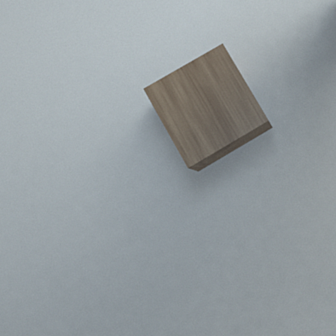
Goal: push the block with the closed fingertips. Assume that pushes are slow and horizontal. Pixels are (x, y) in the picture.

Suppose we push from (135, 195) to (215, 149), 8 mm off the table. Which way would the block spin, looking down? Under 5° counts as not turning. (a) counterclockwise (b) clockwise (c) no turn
a
